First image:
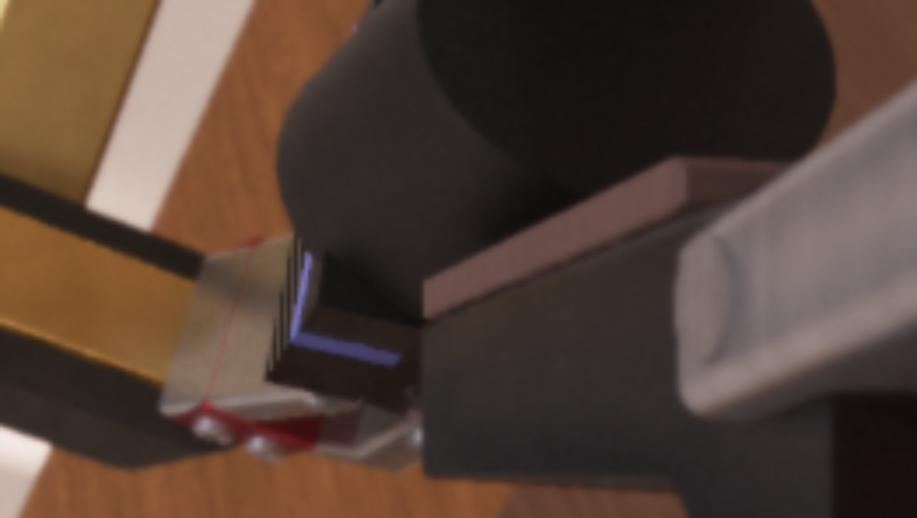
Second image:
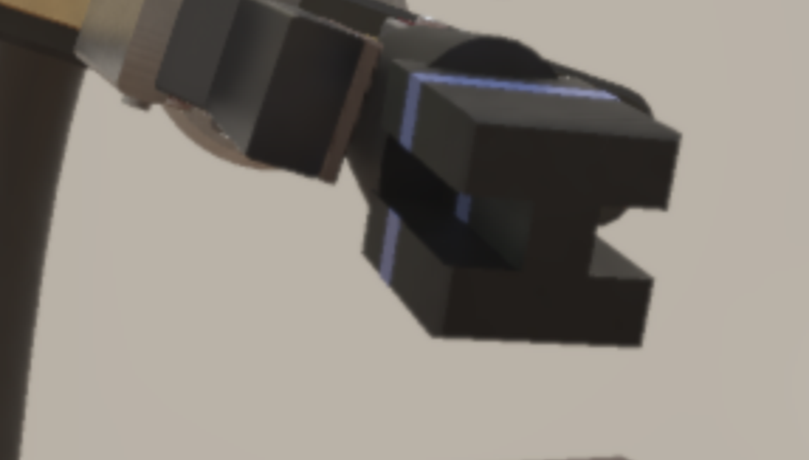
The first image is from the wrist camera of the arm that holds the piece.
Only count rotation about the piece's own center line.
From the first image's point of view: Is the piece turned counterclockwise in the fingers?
No
